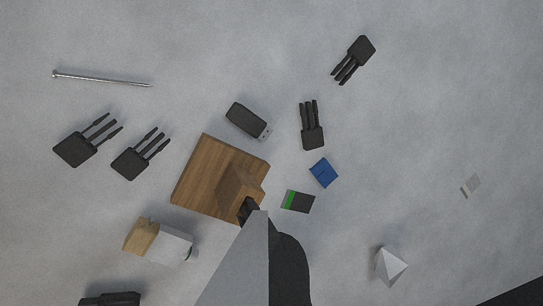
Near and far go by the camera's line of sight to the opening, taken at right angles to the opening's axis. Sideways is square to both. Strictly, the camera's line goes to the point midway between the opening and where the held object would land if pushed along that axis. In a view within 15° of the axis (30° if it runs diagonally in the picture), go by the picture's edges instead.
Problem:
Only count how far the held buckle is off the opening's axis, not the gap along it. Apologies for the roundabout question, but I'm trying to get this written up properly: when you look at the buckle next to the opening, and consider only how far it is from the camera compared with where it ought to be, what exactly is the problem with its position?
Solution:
It's too close to the camera

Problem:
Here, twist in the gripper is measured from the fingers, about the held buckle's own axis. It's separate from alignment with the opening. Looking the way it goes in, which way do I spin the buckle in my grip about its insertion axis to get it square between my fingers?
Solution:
Counterclockwise

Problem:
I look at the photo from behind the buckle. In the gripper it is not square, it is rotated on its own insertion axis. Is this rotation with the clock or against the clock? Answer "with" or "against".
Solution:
with

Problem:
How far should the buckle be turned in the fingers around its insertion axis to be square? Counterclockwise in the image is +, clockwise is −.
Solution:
28.9°
